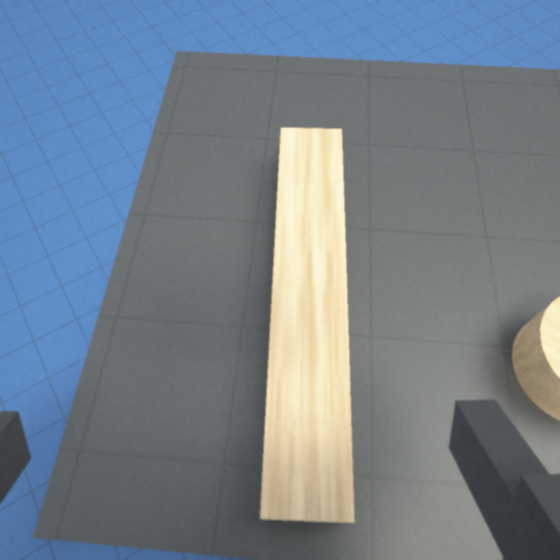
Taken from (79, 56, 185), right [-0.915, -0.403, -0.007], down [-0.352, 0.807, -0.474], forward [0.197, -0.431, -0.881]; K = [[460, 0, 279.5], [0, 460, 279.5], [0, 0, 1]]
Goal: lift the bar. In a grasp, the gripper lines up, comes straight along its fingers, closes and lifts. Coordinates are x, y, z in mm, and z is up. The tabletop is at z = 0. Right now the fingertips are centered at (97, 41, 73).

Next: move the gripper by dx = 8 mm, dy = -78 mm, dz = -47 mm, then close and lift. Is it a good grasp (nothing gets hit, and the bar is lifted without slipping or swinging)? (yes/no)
yes

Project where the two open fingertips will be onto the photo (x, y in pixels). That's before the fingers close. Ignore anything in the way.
(194, 261) and (441, 255)

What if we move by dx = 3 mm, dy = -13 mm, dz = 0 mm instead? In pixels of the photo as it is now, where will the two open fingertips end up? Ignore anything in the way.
(52, 378) and (452, 369)
